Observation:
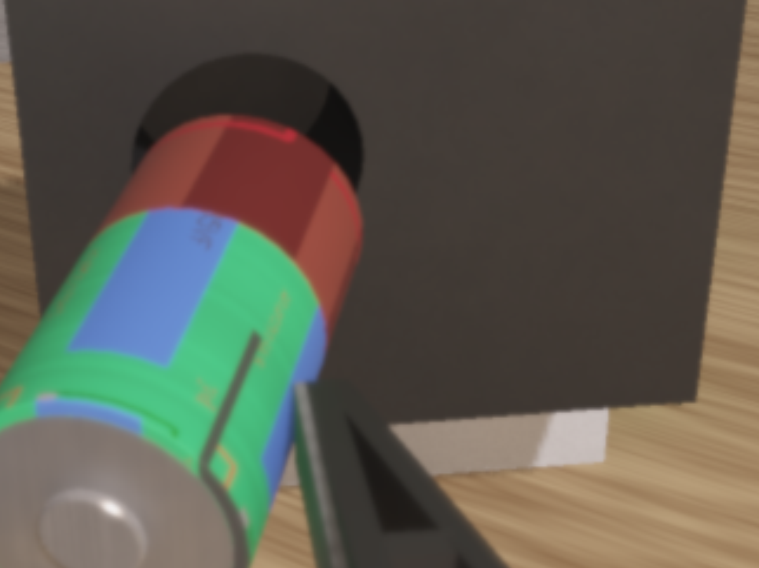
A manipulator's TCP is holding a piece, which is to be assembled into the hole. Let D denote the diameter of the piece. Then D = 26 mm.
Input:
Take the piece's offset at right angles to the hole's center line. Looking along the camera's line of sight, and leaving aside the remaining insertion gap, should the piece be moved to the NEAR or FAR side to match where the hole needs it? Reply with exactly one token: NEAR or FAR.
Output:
NEAR

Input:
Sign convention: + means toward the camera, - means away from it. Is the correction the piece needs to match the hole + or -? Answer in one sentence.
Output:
The correction is +.

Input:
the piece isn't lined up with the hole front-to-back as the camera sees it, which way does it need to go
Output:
forward, toward the camera

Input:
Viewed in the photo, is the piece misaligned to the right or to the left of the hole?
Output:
Left

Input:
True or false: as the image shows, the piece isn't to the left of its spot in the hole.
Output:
False

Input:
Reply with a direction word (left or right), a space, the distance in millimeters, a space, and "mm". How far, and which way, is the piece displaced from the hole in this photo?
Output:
left 1.5 mm

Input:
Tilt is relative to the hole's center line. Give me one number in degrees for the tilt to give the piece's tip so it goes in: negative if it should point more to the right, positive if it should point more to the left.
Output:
+19.9°

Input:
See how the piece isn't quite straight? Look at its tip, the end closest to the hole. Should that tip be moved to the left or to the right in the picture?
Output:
Left
